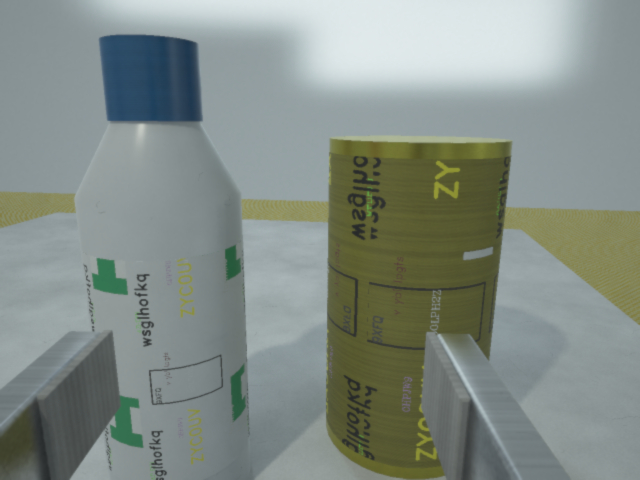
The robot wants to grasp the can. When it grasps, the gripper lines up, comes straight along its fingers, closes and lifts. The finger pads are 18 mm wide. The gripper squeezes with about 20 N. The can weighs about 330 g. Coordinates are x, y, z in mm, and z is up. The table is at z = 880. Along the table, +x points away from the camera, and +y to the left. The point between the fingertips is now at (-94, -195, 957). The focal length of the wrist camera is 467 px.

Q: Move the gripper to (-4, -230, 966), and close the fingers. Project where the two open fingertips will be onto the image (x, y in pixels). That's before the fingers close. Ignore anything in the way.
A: (299, 231) and (464, 232)

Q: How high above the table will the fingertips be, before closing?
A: 86 mm

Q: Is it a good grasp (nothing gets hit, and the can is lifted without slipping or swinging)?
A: No.

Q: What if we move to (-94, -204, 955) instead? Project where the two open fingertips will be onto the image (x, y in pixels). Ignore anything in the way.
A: (160, 375) and (464, 377)

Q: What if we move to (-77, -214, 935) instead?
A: (224, 413) and (475, 415)

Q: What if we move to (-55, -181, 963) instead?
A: (124, 281) and (349, 283)
